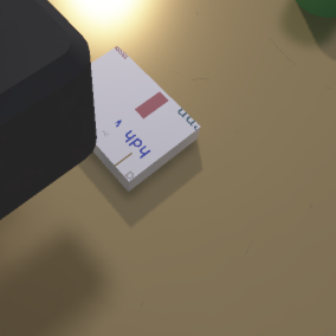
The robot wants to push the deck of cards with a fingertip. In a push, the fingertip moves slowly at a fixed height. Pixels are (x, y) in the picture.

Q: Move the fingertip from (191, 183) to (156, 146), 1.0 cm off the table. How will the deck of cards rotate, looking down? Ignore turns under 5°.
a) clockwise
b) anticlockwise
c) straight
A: c
